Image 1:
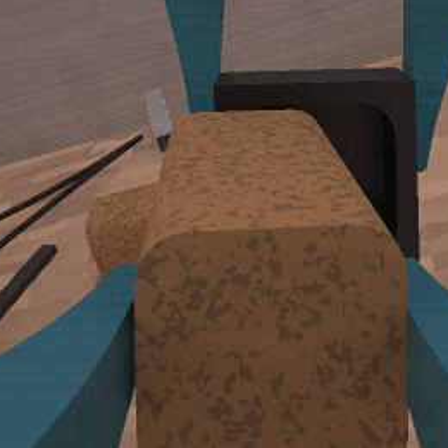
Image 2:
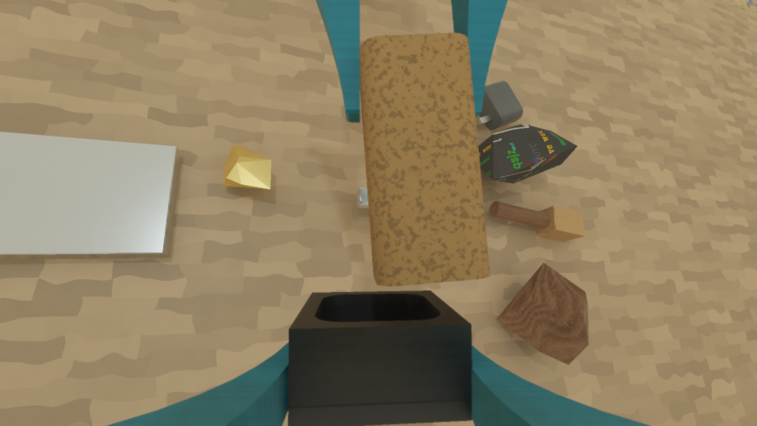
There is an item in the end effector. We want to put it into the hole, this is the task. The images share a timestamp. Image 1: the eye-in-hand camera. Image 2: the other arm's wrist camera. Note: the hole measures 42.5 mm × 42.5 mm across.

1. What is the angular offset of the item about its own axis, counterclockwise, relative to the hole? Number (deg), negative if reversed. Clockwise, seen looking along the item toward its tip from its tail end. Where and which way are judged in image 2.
-1
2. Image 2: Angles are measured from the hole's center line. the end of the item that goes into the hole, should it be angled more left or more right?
left
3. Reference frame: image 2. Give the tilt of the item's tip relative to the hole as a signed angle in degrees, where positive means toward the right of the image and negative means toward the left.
+4°
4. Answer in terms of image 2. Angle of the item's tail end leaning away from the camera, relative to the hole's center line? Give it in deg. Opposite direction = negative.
1
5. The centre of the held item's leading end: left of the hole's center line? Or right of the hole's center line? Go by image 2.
right
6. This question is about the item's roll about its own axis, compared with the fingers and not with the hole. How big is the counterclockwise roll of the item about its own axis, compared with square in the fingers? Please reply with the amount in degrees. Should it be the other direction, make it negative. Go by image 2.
0
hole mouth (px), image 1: (317, 183)
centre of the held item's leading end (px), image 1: (246, 186)
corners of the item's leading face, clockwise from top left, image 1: (168, 113), (321, 108), (323, 258), (170, 265)
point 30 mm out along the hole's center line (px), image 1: (327, 220)
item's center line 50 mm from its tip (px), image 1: (259, 270)
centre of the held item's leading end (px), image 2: (426, 275)
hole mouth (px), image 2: (376, 305)
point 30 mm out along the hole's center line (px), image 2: (375, 224)
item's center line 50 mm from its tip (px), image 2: (415, 142)
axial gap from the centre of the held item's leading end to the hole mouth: 11 mm
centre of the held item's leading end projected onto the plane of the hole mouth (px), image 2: (426, 306)
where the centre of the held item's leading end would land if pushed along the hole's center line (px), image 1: (247, 174)
